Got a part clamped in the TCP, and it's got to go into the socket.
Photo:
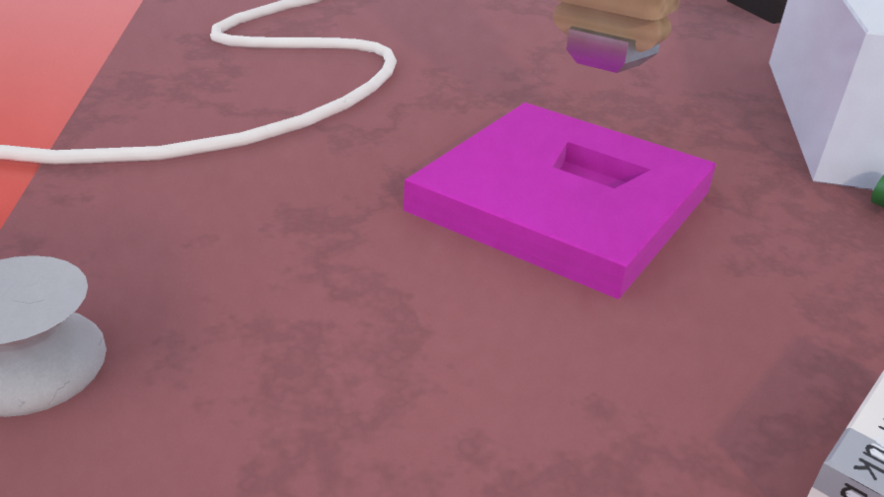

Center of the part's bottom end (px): (604, 63)
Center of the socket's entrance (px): (596, 166)
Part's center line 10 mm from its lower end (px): (610, 25)
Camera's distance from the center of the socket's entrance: 21.9 cm
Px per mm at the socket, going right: 3.9
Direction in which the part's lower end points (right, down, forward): [-0.05, 0.85, 0.52]
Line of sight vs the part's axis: 72 deg
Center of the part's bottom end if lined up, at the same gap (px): (610, 86)
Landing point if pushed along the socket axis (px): (590, 139)
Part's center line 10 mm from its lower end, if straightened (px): (611, 26)

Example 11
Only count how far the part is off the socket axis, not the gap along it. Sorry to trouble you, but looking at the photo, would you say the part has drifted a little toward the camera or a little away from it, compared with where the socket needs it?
away

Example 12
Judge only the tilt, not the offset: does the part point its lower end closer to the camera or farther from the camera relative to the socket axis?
Closer

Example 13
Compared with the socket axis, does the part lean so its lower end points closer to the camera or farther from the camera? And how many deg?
Closer, 3 deg
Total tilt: 3 deg
